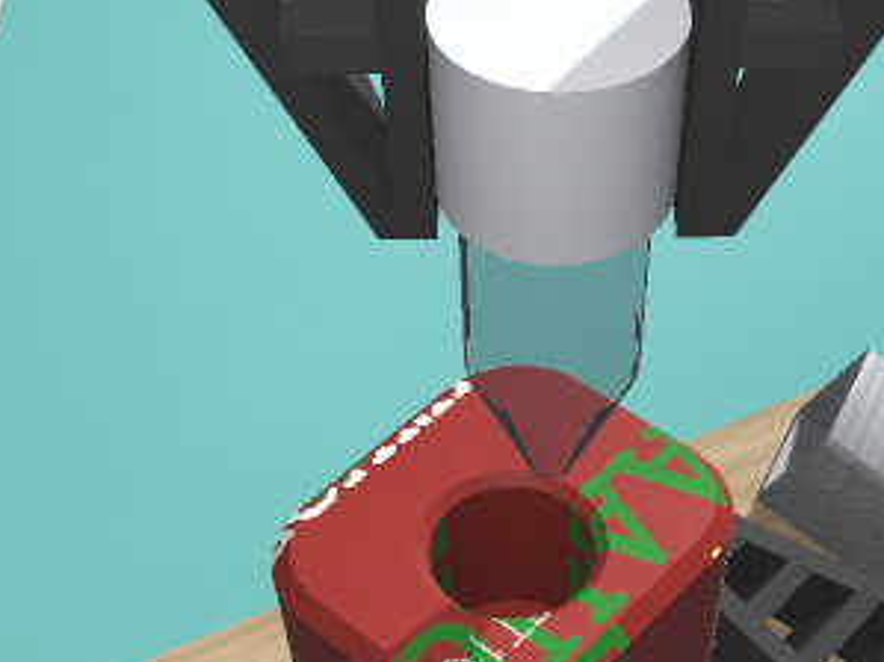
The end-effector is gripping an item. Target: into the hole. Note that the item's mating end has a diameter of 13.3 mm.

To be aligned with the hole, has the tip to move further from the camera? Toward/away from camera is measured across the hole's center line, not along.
no

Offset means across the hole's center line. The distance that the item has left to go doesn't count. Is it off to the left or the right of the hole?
right
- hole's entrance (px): (511, 543)
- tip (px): (550, 464)
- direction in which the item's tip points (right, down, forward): [0.00, 0.57, 0.82]
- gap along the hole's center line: 6.4 mm
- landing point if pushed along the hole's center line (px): (549, 514)
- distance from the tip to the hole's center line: 4.5 mm
